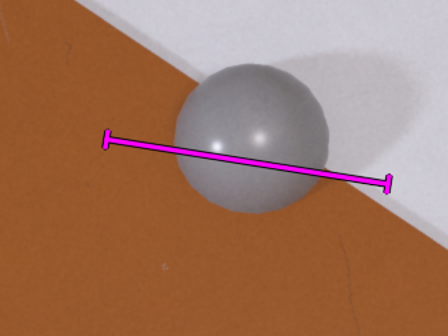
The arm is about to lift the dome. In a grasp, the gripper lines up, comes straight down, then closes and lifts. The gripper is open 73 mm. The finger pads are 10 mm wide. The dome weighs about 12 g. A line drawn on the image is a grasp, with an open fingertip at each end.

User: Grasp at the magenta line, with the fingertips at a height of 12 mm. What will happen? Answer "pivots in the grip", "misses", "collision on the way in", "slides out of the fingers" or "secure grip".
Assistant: slides out of the fingers
